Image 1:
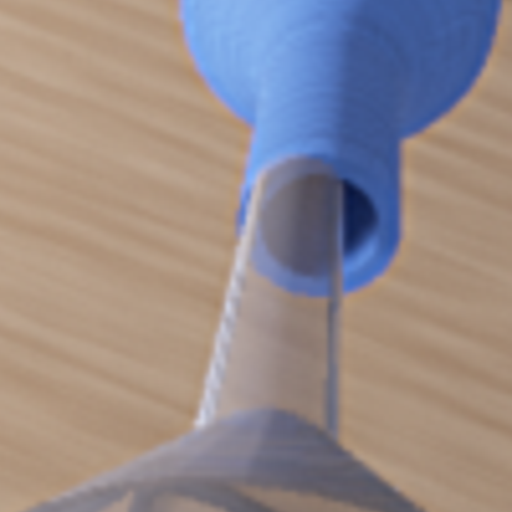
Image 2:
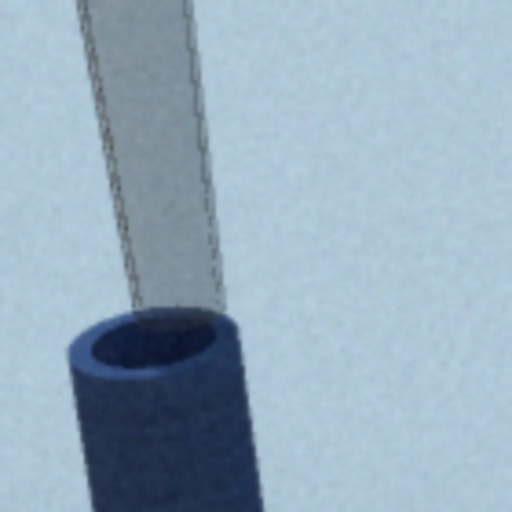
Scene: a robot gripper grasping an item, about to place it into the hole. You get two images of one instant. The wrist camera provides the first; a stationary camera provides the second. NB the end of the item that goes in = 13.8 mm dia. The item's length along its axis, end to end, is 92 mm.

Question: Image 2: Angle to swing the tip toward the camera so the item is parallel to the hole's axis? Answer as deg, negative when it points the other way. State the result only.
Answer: 0
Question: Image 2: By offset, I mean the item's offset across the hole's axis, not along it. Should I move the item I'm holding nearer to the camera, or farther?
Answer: I should move it nearer.
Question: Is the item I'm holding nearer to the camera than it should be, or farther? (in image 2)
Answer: It's farther than it should be.
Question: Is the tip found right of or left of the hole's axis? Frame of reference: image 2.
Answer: right
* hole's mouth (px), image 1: (320, 227)
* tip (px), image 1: (298, 193)
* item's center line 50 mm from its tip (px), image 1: (263, 475)
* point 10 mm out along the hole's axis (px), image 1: (315, 272)
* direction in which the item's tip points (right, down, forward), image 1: [0.00, -0.36, 0.93]
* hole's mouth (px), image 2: (153, 341)
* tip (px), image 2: (180, 312)
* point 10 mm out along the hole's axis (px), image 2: (141, 265)
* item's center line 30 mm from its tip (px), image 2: (146, 79)
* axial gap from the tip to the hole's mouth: 1.2 mm
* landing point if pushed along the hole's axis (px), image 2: (182, 321)
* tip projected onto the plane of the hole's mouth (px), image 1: (299, 188)
